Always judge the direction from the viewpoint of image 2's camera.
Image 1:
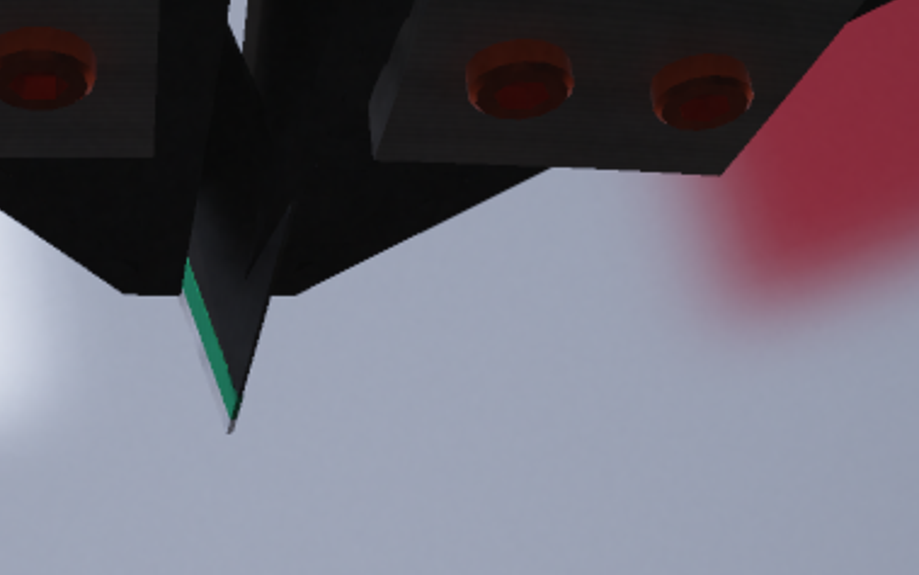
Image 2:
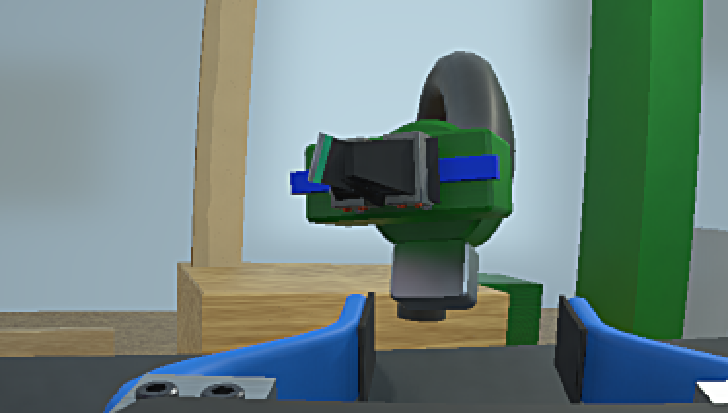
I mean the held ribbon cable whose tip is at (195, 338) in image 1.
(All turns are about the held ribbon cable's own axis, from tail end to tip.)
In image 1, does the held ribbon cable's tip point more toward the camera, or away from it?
Away
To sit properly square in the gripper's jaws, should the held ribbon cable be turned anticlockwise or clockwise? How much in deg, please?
Anticlockwise, 18°
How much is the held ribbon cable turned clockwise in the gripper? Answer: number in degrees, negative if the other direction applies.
+18
